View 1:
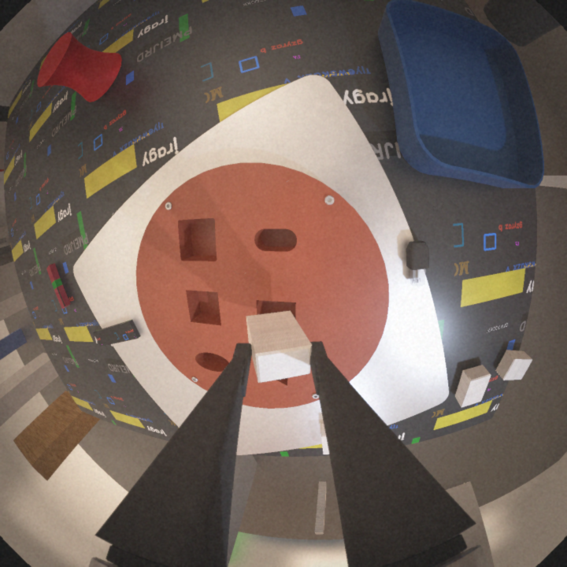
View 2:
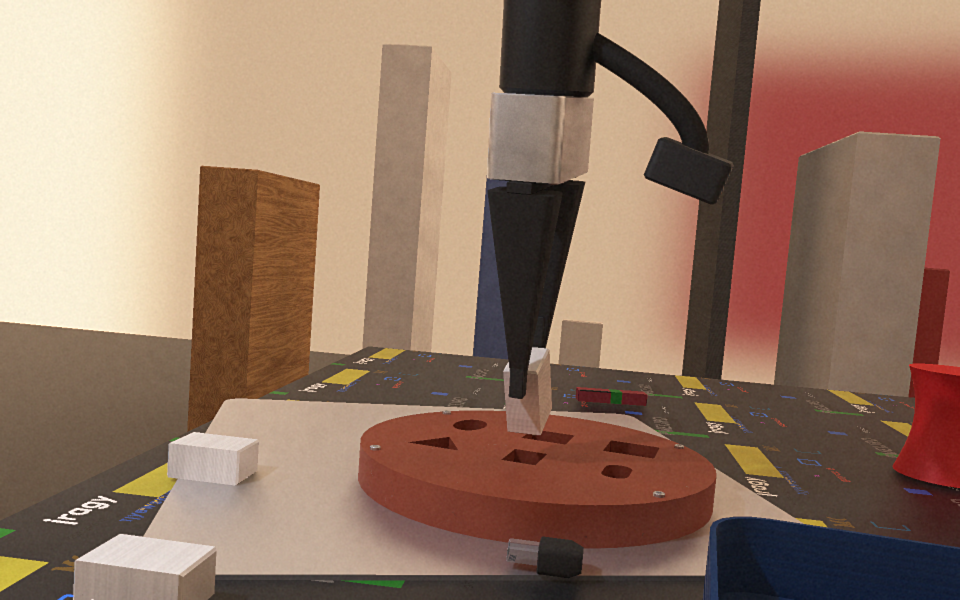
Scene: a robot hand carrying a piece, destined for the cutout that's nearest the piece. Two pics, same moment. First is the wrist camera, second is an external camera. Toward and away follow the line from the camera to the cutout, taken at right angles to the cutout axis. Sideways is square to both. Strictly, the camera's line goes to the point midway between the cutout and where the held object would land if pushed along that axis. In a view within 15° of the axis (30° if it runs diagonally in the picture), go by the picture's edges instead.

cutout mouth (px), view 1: (275, 313)
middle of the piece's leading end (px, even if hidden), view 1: (268, 325)
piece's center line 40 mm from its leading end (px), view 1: (282, 360)
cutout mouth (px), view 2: (524, 456)
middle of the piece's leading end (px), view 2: (530, 421)
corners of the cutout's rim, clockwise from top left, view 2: (501, 459), (515, 448), (547, 454), (535, 465)
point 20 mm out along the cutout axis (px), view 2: (527, 425)
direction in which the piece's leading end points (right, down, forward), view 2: [0.07, 0.90, 0.44]
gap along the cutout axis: 23 mm
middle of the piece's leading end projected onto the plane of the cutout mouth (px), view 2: (527, 456)
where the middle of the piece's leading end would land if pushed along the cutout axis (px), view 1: (274, 312)

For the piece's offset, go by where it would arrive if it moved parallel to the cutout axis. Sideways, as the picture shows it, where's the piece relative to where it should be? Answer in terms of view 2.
Too far right

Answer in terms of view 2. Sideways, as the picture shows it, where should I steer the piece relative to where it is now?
Further left

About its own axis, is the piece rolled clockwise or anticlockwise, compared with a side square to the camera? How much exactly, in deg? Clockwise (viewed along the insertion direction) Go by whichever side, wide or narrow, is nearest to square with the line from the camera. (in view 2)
clockwise, 16°

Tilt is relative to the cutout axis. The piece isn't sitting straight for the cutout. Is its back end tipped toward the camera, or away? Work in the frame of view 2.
Toward
